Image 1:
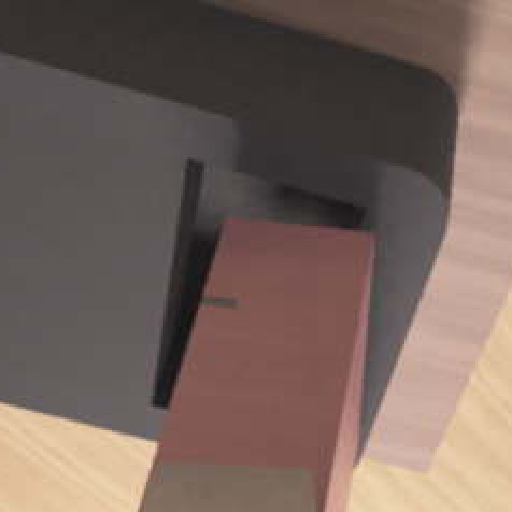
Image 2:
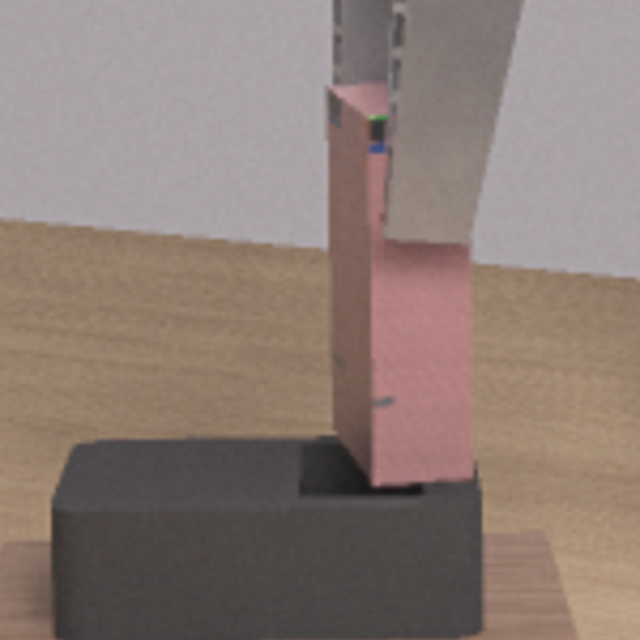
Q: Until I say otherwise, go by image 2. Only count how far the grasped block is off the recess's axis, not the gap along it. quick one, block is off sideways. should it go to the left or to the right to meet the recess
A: to the left
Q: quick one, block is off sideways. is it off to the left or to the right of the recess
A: to the right
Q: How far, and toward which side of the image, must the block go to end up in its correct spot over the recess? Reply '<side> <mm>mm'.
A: left 9mm
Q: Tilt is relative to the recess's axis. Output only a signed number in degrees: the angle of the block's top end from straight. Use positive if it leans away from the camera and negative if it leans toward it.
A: -3.0
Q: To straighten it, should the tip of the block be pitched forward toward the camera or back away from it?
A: The tip should be pitched forward toward the camera.
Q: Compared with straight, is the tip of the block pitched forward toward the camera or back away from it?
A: The tip is pitched back away from the camera.
